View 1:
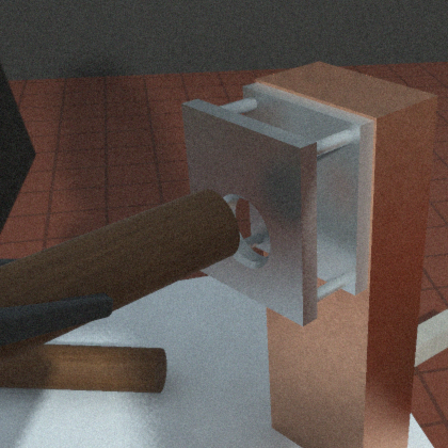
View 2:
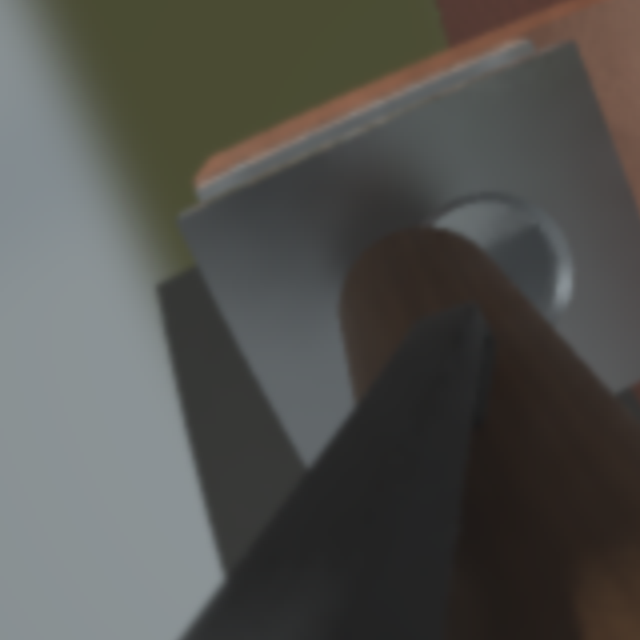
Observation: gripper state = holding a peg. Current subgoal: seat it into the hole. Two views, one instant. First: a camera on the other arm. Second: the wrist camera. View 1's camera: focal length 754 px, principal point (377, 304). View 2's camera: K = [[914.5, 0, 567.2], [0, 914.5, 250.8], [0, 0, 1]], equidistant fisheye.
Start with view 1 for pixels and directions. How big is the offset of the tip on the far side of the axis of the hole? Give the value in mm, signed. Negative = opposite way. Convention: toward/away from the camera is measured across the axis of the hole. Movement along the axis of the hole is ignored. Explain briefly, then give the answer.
View 1: tip at (215, 223), hole at (242, 232)
View 2: tip at (423, 309), hole at (487, 280)
Let g be the gap along the axis, d the offset away from view 1's camera, and s the offset downward in view 1
s ≈ -6.8 mm
In view 1 it looks 7.3 mm out along the axis: 0.82 g + 0.57 d + 0.01 s = 7.3
In view 2 it looks -2.4 mm out along the axis: 0.32 g + 0.89 d - 0.32 s = -2.4
Solving: g = 16.7 mm, d = -11.2 mm
Answer: -11.2

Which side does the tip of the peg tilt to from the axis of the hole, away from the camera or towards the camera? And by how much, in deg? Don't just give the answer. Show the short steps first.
Tip at (215, 223)
50 mm back along its center line: (90, 276)
If it were straight, that would be at (91, 276)
The difference has a component of 0.5 px away from the camera
At about 1.36 px/mm, that's 0.5 / 1.36 = 0.4 mm
Its tail end leans asin(0.4 / 50) = 0° that way
Answer: 0°

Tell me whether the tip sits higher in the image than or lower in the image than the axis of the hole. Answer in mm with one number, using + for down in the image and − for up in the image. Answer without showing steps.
-6.8
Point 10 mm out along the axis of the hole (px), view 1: (222, 241)
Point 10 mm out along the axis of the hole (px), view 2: (500, 296)
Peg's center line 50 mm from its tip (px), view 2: (495, 454)
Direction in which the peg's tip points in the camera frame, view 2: [-0.29, -0.23, 0.93]
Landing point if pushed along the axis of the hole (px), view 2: (410, 280)
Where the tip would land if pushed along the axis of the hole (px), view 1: (251, 208)
